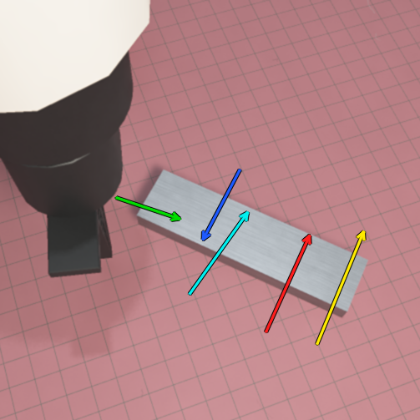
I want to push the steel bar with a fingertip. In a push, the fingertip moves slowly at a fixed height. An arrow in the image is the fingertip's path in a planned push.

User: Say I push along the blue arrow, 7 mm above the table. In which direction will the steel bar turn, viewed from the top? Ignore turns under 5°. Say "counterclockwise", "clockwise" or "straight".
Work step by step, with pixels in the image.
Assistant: The push goes from (239, 170) to (203, 239).
In the image, it goes mostly down.
The center of mass is at (250, 241).
The push's line passes left of the center of mass.
Pushing down, left of the center of mass, turns it counterclockwise.
Answer: counterclockwise
